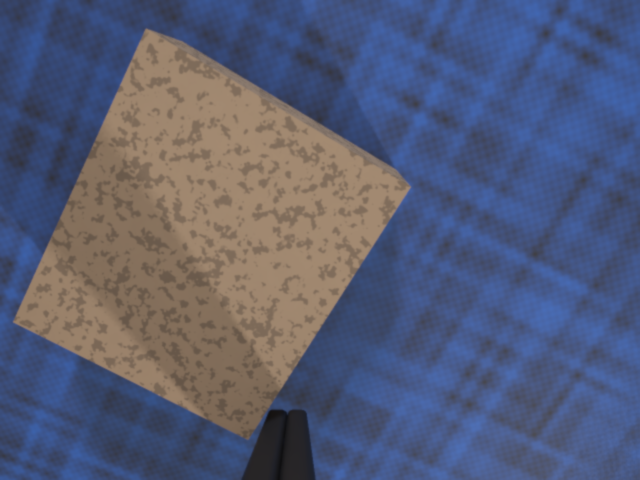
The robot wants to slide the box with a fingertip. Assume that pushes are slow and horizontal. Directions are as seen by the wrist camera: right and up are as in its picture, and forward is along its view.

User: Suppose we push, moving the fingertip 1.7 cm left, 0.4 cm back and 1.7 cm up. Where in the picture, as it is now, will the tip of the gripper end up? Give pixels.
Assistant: (215, 369)

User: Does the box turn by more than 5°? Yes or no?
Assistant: Yes

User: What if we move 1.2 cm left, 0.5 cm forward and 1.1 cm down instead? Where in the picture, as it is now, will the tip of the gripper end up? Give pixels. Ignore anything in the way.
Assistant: (243, 469)

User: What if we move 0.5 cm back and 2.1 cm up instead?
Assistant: (287, 351)

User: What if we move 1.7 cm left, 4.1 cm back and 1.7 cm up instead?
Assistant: (168, 422)
